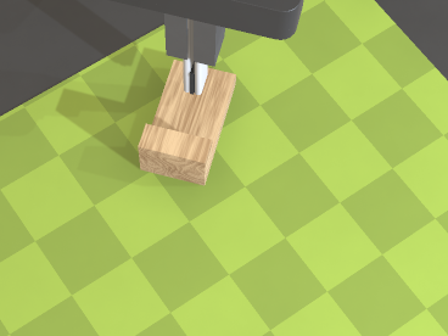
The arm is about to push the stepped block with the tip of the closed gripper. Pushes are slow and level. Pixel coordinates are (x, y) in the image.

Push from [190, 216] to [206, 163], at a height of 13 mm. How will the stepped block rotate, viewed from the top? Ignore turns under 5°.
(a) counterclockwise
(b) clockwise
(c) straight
a
